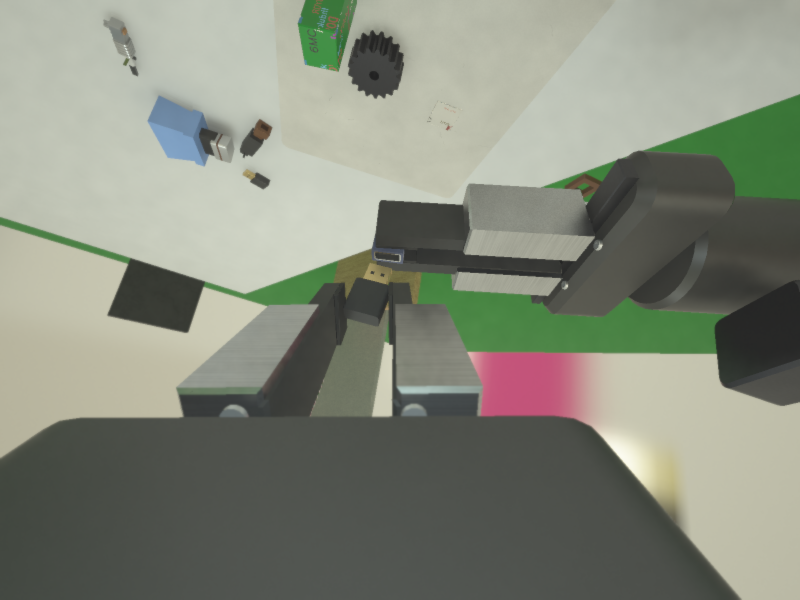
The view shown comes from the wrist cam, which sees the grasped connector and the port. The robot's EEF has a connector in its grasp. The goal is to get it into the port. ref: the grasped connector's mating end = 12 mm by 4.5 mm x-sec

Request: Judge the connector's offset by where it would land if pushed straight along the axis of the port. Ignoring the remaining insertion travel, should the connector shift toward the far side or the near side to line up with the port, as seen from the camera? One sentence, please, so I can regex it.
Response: It should shift toward the near side.
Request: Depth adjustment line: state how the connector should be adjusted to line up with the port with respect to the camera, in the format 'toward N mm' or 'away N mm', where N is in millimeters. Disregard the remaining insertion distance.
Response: toward 4.3 mm
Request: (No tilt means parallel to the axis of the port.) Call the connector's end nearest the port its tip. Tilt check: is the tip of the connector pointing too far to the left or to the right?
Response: right
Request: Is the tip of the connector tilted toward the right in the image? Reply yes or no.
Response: yes
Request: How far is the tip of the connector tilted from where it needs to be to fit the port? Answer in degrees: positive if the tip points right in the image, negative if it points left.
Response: +9°
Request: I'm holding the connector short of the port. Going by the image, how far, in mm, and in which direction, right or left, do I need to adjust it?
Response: 2.0 mm, right
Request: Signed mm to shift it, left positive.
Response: -2.0 mm
